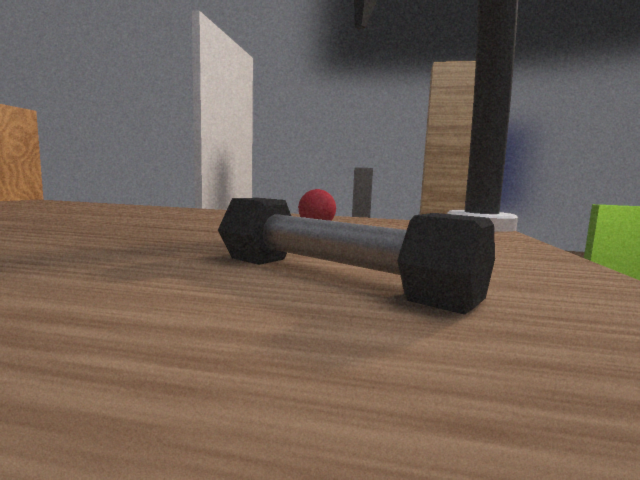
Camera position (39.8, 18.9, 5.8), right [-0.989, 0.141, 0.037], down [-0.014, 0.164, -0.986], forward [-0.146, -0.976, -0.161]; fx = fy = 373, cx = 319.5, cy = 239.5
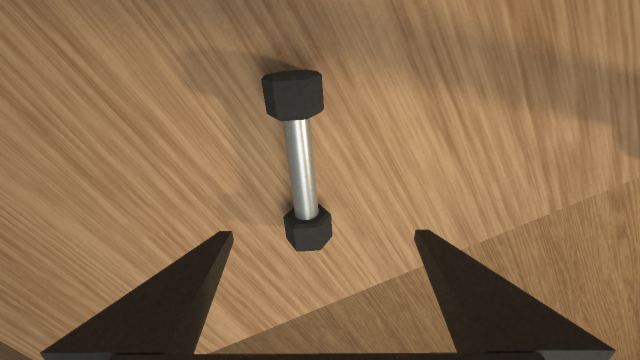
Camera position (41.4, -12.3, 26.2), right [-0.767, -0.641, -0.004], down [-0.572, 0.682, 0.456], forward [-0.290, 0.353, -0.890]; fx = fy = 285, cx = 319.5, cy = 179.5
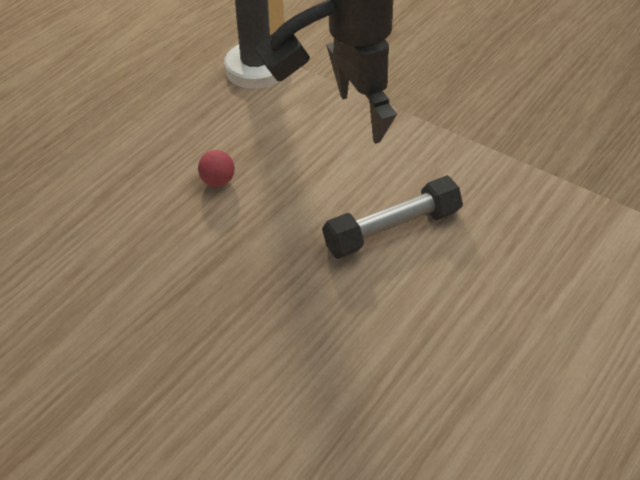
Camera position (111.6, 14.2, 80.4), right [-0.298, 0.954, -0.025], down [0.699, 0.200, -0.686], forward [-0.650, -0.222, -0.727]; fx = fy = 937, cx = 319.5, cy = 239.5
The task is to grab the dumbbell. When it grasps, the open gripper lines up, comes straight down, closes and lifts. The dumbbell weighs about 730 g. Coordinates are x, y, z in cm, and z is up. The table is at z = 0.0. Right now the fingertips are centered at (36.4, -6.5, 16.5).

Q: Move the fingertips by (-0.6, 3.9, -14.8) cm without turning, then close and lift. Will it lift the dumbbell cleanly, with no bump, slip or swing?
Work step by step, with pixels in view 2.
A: Open fingertips: (259, 164) and (341, 164)
Their height above the table: 1.6 cm
Way in: clear.
The fingers overlap it by 1.7 cm from their tips.
Width at the pads: 2.3 cm
Once gripped, the pads press on it head-on.
Weight: about 730 g
Center of mass: (301, 168), 0.2 cm horizontally from the middle of where it's gripped
The pads can hold that.
Answer: Yes.
